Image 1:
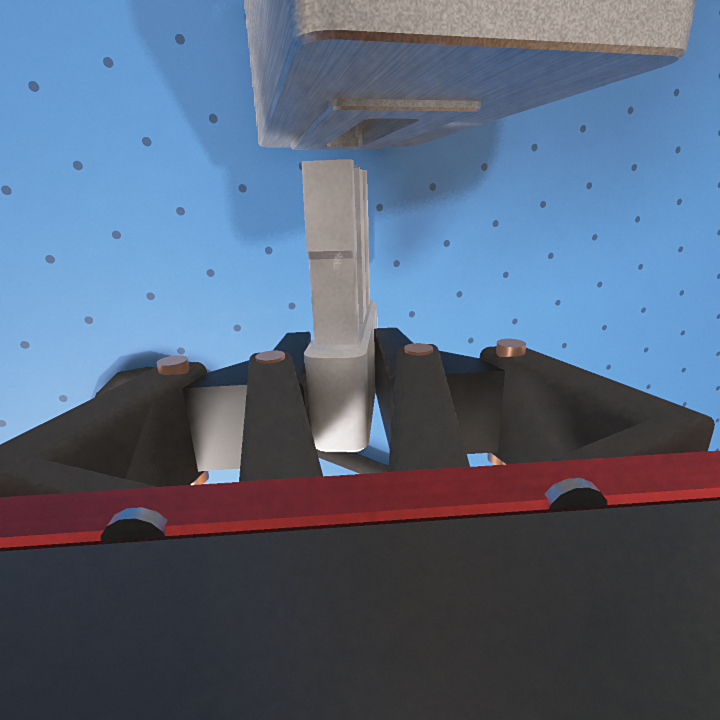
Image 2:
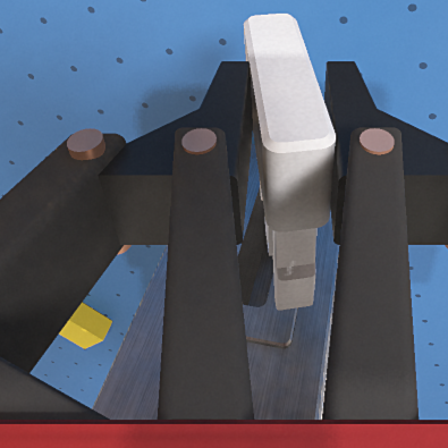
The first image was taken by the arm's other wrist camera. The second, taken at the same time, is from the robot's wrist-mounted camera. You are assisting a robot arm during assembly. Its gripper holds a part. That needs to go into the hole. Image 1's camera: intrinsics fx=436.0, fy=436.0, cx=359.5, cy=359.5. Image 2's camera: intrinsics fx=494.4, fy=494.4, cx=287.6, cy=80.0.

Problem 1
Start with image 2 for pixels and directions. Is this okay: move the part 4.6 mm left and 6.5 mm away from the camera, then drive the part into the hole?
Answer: No. Roll the part 20 degrees clockwise, as seen from its back end. Then make that move, and guide it straight in.

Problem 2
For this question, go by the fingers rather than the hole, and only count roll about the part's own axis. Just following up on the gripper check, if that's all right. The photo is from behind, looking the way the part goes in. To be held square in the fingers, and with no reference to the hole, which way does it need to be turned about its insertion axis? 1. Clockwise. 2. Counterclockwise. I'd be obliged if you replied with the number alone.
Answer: 1

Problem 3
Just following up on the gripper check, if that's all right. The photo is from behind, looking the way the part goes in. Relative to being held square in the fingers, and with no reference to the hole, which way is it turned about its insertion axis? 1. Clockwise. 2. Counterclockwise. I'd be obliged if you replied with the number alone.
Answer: 2

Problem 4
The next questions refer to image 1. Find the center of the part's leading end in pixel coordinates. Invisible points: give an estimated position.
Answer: (339, 166)

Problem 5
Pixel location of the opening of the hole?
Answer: (363, 135)

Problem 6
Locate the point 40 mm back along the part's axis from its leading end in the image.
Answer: (349, 373)

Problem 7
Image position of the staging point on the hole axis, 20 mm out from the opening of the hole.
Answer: (366, 244)

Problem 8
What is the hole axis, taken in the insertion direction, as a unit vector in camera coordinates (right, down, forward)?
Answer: [-0.03, -0.94, -0.35]

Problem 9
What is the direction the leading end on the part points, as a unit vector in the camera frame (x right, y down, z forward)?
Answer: [-0.03, -0.94, -0.35]

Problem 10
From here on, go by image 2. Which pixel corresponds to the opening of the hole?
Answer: (263, 234)

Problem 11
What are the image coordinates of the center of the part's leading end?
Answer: (283, 241)

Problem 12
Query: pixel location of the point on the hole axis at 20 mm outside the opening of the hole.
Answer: (261, 176)

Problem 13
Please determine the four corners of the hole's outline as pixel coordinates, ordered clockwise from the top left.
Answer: (262, 176), (295, 181), (264, 308), (223, 301)

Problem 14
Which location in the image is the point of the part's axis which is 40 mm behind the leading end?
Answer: (282, 100)

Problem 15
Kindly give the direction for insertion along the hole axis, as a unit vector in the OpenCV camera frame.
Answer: [0.00, 0.81, 0.59]

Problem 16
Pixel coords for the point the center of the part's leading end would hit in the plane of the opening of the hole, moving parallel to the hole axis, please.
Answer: (283, 256)

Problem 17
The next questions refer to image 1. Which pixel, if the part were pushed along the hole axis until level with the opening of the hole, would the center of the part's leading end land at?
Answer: (338, 131)
